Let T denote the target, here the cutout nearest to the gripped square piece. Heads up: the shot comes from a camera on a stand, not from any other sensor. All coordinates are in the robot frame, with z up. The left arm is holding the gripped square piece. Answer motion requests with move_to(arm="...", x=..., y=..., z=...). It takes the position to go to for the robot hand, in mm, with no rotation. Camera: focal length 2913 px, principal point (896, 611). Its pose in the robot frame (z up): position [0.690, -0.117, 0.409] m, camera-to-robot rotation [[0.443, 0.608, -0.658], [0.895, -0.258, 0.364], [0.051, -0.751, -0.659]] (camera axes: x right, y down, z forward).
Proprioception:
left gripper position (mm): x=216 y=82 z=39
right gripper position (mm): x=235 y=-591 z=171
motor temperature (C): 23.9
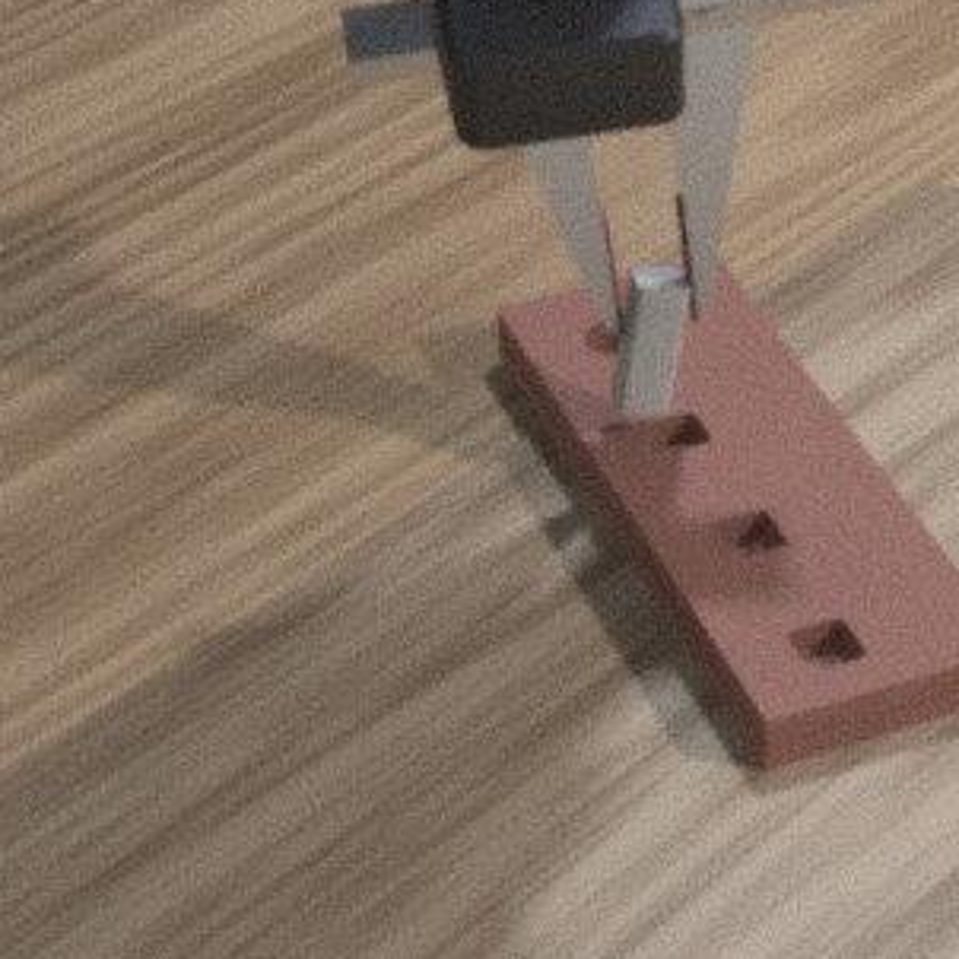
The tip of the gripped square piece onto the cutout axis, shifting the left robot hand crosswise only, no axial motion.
move_to(arm="left", x=220, y=90, z=39)
